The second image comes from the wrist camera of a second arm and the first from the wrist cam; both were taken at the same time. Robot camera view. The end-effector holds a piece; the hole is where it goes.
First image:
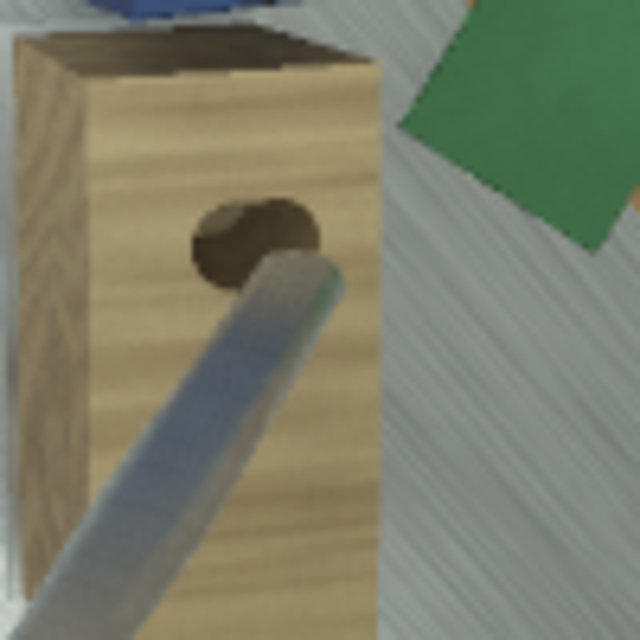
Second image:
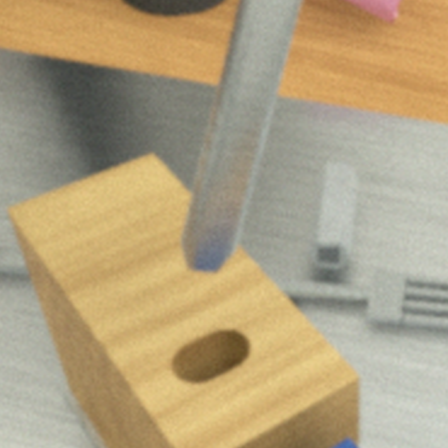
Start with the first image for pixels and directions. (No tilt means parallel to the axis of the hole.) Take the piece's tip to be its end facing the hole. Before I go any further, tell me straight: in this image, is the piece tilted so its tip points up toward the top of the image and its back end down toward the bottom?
Yes
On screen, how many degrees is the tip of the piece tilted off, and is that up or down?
9°, up
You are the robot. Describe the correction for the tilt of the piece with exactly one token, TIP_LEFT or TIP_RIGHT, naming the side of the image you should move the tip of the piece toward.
TIP_LEFT
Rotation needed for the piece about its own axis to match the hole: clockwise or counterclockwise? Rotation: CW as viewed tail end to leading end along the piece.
Counterclockwise
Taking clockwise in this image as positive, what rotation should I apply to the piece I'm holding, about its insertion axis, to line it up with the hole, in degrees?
-12°
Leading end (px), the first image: (309, 265)
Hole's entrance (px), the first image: (256, 244)
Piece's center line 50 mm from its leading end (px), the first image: (175, 478)
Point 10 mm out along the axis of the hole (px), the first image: (278, 260)
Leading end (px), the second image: (202, 268)
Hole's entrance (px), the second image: (211, 355)
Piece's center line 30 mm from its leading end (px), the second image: (248, 86)
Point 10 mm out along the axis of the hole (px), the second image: (205, 317)
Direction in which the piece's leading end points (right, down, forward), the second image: [-0.30, 0.90, 0.31]
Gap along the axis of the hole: 23 mm
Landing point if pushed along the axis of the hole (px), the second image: (217, 361)
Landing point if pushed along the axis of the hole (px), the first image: (254, 228)
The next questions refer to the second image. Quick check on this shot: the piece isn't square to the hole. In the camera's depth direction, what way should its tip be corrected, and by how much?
Away from the camera, 20°
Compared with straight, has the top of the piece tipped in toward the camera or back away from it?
It has tipped 20 degrees back away from the camera.
